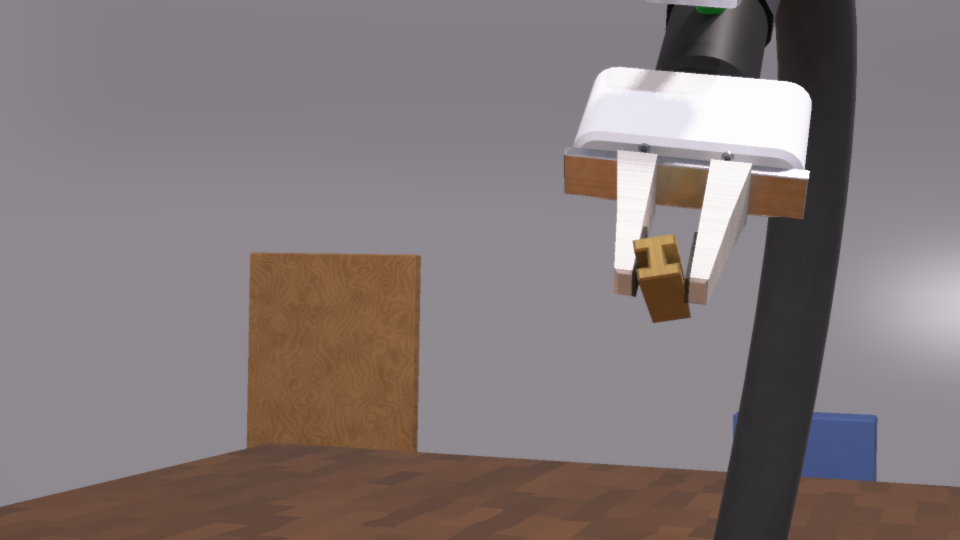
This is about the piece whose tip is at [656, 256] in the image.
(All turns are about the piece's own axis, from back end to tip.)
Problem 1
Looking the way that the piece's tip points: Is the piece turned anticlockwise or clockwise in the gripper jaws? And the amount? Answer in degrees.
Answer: 16° clockwise

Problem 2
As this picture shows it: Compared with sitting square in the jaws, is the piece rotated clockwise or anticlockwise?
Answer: anticlockwise

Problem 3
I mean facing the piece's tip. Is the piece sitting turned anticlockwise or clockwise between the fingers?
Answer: anticlockwise
